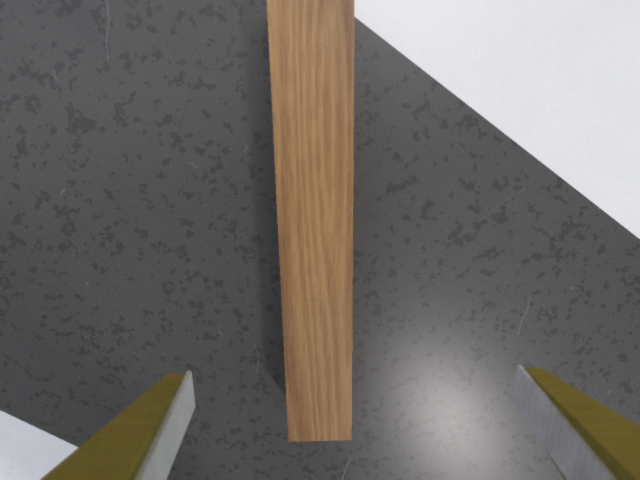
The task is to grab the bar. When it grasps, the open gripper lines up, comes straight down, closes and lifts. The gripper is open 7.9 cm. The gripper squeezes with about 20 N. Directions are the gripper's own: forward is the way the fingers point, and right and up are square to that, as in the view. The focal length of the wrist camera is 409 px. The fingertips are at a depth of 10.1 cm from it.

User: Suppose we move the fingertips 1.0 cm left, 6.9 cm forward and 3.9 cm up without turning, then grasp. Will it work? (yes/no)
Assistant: yes

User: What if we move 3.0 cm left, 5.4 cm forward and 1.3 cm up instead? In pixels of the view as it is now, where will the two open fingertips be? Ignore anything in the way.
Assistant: (148, 263) and (368, 261)

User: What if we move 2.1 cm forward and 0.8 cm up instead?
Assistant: (211, 316) and (483, 312)

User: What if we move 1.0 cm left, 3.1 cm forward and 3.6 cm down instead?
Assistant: (199, 419) and (428, 415)

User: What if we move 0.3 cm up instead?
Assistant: (192, 378) and (515, 373)

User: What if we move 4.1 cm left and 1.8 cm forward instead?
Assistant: (65, 350) and (342, 346)

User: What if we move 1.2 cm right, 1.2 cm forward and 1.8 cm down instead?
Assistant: (252, 414) and (527, 409)
